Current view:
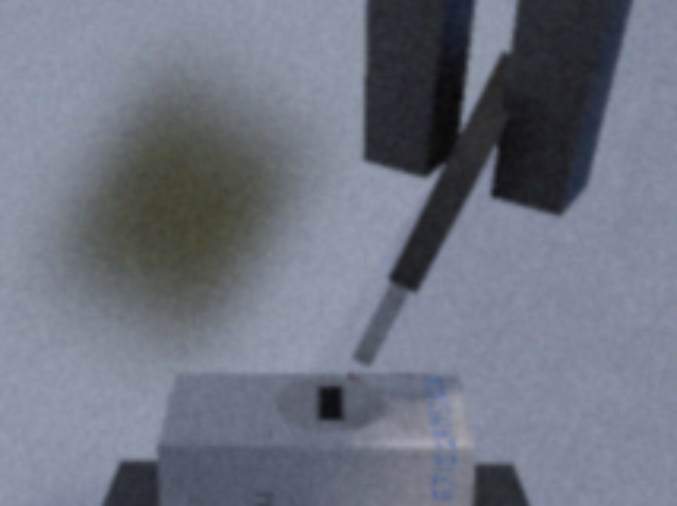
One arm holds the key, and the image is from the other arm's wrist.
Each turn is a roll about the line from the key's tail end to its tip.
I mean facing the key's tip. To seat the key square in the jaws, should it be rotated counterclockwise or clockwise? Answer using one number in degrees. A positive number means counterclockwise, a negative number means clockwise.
+11.5

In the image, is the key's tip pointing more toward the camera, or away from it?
away

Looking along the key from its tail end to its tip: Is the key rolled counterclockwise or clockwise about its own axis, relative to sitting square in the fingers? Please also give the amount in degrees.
11.5° counterclockwise

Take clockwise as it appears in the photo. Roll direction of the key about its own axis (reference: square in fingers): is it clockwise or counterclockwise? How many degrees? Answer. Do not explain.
11.5° counterclockwise
